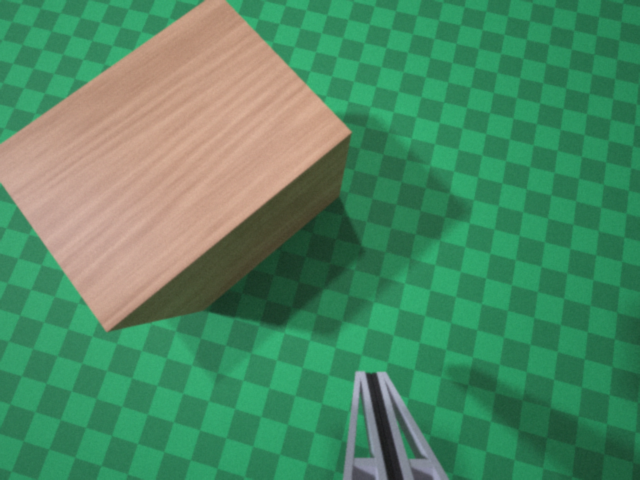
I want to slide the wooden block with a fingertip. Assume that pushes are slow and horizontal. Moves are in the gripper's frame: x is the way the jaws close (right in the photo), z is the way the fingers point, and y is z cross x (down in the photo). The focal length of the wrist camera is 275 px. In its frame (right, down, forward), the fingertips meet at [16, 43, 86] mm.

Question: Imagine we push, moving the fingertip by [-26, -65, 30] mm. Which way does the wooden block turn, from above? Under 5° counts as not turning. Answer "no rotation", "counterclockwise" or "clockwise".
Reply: counterclockwise
